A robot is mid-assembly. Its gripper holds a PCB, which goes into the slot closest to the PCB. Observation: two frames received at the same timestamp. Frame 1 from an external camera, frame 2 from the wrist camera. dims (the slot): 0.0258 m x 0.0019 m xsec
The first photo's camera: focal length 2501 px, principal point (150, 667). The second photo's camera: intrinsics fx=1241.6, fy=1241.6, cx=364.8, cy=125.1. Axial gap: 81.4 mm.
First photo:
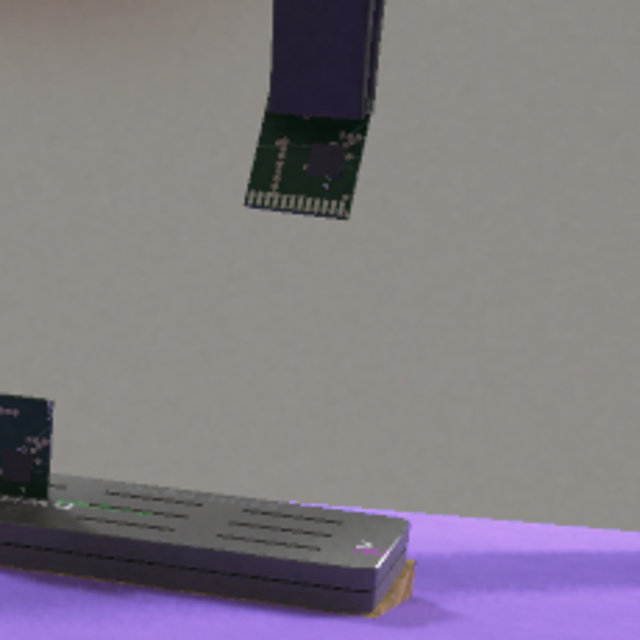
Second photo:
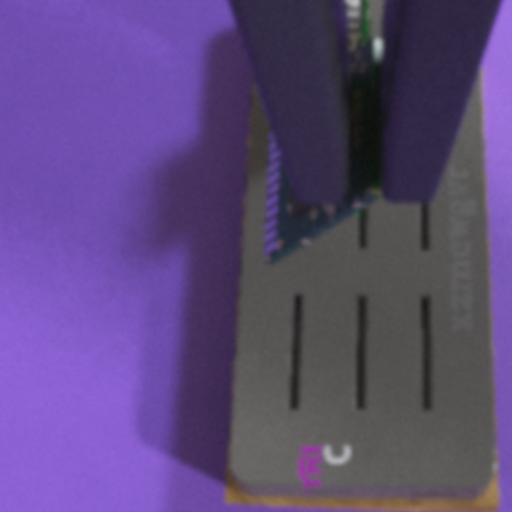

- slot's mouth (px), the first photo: (268, 542)
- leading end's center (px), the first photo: (295, 212)
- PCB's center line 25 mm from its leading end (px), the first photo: (316, 118)
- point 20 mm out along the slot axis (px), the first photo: (275, 463)
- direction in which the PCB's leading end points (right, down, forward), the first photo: [-0.21, 0.95, -0.23]
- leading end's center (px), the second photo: (271, 190)
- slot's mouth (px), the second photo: (295, 350)
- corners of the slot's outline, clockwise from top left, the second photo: (293, 295), (301, 295), (297, 408), (288, 408)
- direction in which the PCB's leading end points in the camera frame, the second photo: [-0.53, 0.38, 0.76]
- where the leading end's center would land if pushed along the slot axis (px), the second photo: (295, 350)
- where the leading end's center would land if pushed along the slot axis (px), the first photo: (268, 542)
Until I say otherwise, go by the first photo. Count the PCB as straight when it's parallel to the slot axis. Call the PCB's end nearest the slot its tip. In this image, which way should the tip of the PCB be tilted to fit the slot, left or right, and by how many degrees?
Right, 7.2 degrees
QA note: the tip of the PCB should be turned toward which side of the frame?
Right
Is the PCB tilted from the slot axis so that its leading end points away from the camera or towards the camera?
towards
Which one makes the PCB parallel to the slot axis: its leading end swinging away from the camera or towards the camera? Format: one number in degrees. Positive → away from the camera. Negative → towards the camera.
31.4
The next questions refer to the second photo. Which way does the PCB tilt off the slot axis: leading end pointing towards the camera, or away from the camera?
away
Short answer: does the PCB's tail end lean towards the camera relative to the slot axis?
yes
